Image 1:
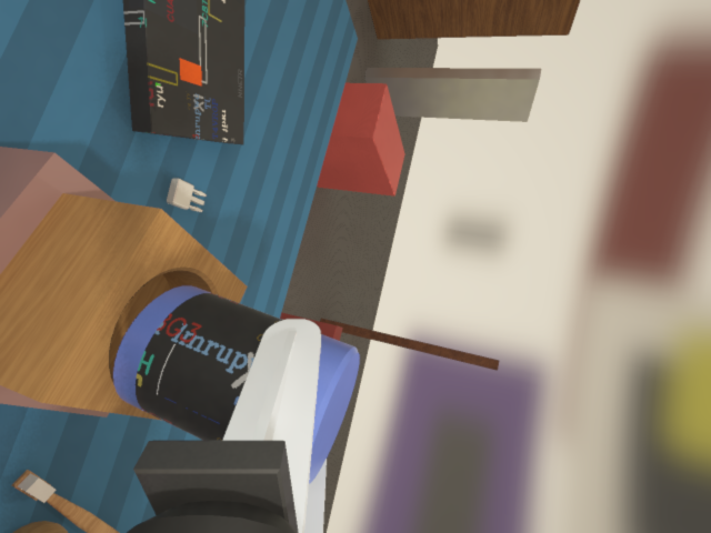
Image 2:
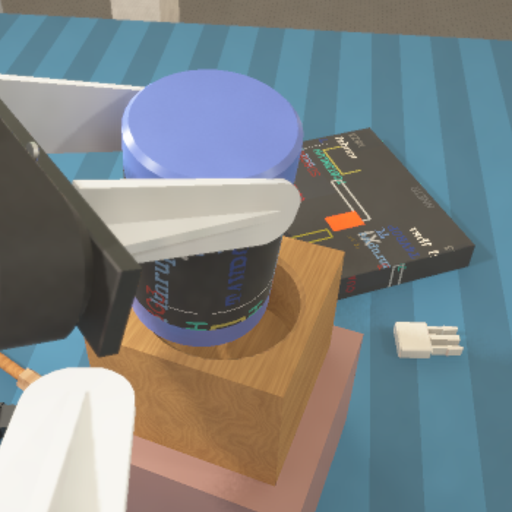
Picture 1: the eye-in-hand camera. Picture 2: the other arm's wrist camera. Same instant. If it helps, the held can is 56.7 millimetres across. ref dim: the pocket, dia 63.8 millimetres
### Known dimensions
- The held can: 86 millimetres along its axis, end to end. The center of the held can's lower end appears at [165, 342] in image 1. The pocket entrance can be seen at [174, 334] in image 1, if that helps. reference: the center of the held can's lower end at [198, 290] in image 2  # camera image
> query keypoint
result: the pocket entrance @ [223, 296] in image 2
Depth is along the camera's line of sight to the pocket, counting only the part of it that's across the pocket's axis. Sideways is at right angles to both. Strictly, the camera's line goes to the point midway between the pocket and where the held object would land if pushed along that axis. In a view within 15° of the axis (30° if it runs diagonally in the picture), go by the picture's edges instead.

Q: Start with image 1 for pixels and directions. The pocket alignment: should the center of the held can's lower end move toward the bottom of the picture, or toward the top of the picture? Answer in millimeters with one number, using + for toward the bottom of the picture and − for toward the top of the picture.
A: -4.5
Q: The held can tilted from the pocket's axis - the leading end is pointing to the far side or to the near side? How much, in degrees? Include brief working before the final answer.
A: If it were straight, the held can would be seen about 49° from end-on
It's seen about 55° from end-on
Its back end leans 55 - 49 = 6° to the far side, so its leading end points to the near side
Final answer: 6 deg to the near side
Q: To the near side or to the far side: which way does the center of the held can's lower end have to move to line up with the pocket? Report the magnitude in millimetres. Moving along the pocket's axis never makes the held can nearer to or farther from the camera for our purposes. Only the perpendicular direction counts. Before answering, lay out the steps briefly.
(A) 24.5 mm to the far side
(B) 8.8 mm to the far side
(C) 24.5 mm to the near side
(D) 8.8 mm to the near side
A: Image 1: leading end at [165, 342], pocket at [174, 334]
Image 2: leading end at [198, 290], pocket at [223, 296]
Let g be the gap along the axis, d the offset away from image 1's camera, and s the offset downward in image 1
s ≈ 4.5 mm
In image 1 it looks -2.0 mm out along the axis: 0.76 g + 0.65 d - 0.01 s = -2.0
In image 2 it looks -9.8 mm across the axis (right is positive): 0.96 d - 0.29 s = -9.8
Solving: g = 5.0 mm, d = -8.8 mm
Final answer: B
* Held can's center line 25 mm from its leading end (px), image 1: [210, 361]
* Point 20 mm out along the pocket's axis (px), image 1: [207, 343]
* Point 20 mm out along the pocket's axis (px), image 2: [222, 260]
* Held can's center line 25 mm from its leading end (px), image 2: [202, 250]
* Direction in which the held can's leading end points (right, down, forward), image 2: [-0.06, 0.62, 0.79]
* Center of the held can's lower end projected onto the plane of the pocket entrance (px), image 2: [199, 299]
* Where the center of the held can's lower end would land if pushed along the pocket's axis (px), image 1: [157, 339]
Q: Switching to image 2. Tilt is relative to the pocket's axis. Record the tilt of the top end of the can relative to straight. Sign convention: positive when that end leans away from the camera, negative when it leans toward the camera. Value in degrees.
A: -7°
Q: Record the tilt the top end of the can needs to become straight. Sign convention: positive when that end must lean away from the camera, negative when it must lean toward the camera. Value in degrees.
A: 7°
